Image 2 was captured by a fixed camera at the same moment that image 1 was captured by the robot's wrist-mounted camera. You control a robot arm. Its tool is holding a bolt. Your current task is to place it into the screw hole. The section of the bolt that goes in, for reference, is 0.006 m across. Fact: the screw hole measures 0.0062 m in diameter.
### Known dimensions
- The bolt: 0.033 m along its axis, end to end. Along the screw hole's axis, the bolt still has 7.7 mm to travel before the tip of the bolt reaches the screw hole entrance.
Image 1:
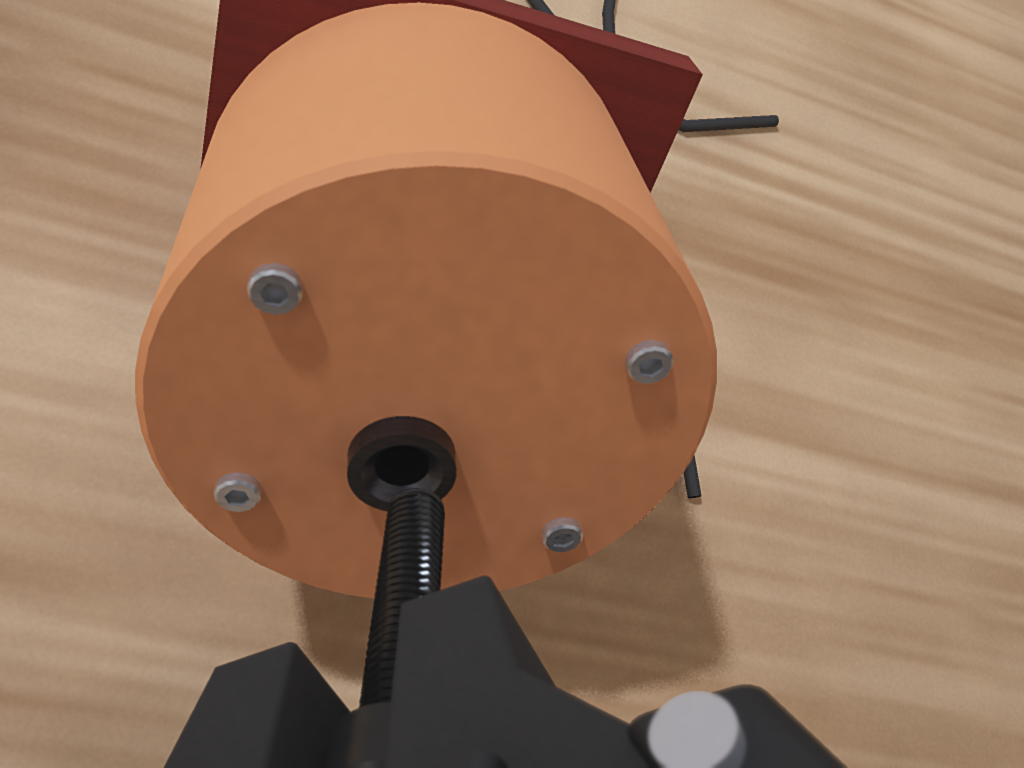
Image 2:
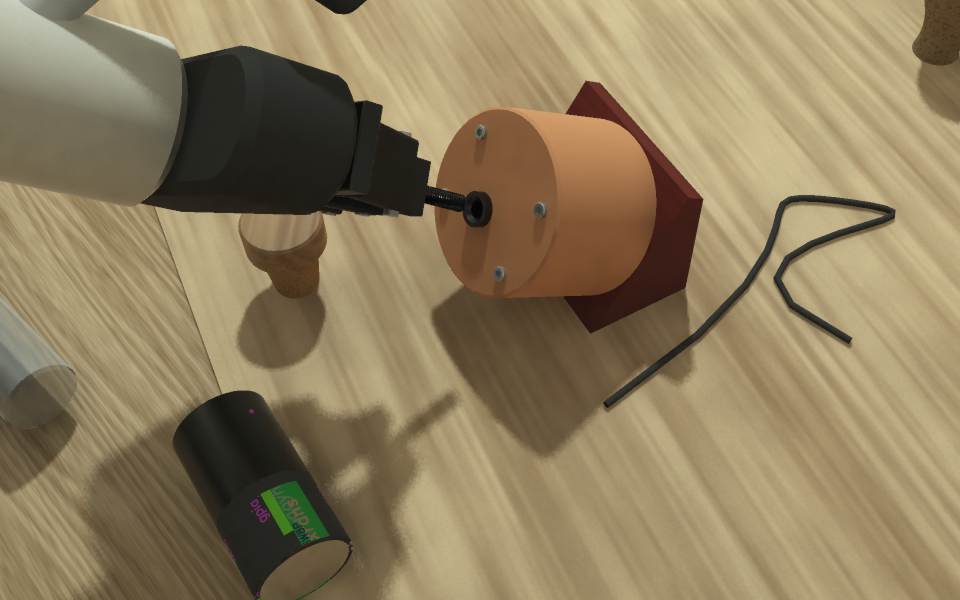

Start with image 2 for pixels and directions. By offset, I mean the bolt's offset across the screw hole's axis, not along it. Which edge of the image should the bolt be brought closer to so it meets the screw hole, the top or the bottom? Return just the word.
bottom
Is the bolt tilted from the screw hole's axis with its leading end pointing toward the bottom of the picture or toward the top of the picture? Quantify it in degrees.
down, 9.3°
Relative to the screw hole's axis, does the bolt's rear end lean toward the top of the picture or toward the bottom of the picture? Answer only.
up
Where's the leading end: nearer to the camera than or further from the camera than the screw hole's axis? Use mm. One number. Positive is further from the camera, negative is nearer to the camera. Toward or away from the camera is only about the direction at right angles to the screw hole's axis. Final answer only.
-2.3
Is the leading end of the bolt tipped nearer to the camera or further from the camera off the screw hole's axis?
nearer
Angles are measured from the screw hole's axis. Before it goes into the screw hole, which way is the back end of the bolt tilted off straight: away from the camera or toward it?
The back end is tilted 1.8° away from the camera.
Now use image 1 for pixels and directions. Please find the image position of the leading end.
(416, 509)
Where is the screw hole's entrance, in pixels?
(402, 474)
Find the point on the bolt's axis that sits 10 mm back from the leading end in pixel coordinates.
(409, 577)
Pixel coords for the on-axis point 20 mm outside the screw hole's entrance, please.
(406, 624)
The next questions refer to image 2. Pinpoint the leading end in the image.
(461, 203)
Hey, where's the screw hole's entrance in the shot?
(474, 209)
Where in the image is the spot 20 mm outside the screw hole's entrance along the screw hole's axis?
(427, 207)
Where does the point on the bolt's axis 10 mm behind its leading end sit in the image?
(437, 197)
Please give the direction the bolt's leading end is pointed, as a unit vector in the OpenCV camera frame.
[0.76, 0.14, 0.64]
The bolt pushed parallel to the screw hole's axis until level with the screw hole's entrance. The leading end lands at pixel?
(478, 204)
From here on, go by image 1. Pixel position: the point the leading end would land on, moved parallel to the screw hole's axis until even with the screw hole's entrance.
(414, 457)
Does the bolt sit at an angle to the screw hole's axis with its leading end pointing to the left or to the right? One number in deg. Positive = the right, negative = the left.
5.5
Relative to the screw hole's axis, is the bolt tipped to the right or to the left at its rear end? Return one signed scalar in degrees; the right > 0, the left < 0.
-5.5
